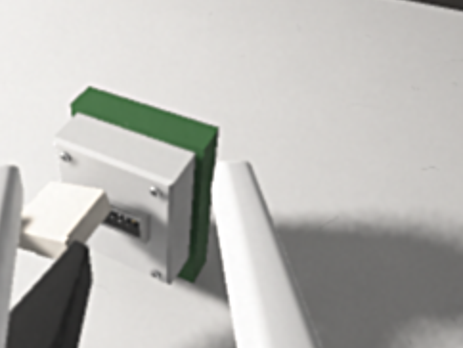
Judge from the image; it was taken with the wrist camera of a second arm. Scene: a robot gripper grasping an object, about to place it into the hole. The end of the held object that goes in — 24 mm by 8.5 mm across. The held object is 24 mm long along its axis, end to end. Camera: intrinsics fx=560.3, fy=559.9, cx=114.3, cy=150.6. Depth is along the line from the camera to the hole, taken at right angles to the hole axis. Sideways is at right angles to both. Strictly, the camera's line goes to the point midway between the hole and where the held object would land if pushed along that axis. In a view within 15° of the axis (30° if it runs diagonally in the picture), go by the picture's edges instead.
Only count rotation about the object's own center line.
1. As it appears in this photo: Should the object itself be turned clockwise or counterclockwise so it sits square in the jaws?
clockwise
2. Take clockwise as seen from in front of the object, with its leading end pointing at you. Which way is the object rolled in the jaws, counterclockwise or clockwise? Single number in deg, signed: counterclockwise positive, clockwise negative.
-16
